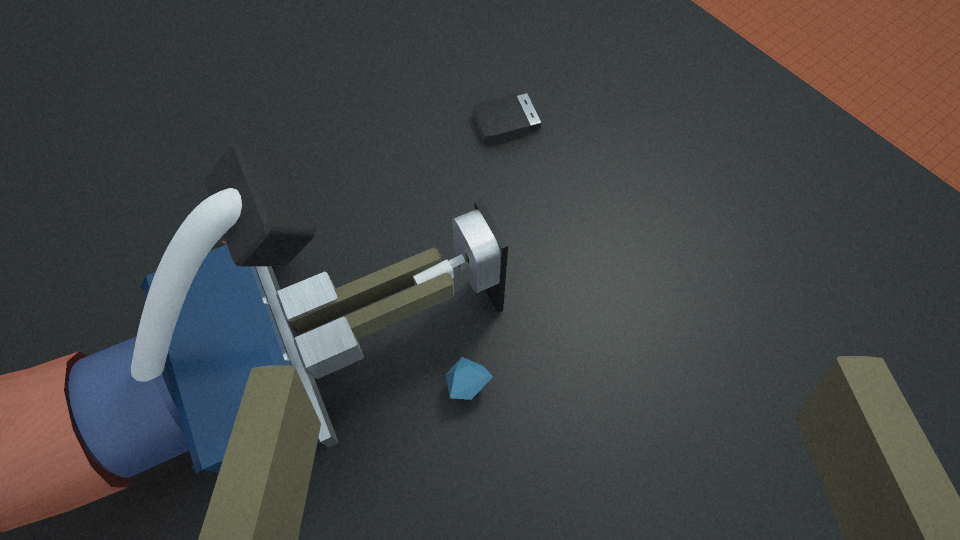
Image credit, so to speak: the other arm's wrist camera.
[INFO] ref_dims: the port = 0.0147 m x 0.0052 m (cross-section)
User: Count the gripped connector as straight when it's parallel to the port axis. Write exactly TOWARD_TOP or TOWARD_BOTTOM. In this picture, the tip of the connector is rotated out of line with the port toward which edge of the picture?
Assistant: TOWARD_TOP

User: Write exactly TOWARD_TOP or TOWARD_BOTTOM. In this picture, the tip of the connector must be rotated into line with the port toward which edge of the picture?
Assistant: TOWARD_BOTTOM

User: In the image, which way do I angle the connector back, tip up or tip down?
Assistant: Tip down
